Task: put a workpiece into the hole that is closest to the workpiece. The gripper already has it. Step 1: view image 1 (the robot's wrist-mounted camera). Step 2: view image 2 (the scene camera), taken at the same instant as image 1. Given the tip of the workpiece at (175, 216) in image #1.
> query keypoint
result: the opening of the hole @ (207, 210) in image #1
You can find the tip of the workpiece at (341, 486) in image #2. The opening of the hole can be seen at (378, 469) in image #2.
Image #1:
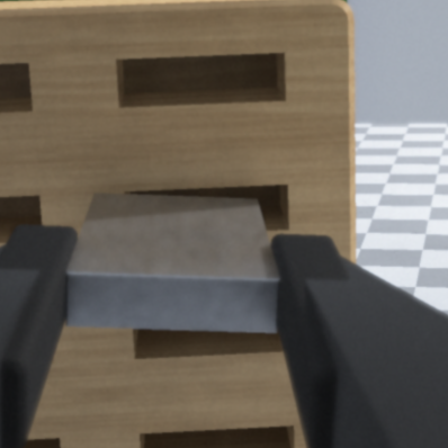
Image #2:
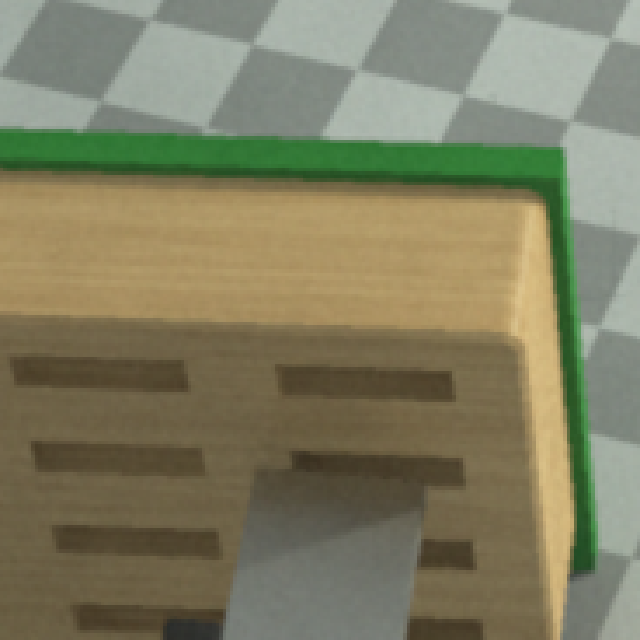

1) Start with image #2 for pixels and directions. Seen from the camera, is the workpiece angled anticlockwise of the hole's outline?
No
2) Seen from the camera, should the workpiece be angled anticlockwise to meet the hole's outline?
Yes
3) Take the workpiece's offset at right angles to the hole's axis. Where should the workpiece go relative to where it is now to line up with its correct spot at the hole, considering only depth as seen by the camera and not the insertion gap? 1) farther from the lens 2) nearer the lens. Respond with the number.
2
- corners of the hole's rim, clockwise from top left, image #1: (124, 191), (288, 184), (289, 229), (127, 237)
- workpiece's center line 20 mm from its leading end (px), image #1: (174, 256)
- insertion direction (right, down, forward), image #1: [-0.05, -0.25, 0.97]
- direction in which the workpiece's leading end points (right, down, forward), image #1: [-0.05, -0.25, 0.97]
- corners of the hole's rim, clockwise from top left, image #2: (289, 451), (462, 458), (466, 488), (294, 481)
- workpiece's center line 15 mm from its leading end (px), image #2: (323, 585)
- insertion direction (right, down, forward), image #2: [0.06, -0.66, 0.75]
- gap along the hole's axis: 2.9 mm
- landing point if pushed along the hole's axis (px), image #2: (344, 468)
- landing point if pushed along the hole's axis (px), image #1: (175, 211)
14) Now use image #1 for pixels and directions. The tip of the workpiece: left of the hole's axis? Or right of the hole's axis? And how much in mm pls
left, 4.4 mm
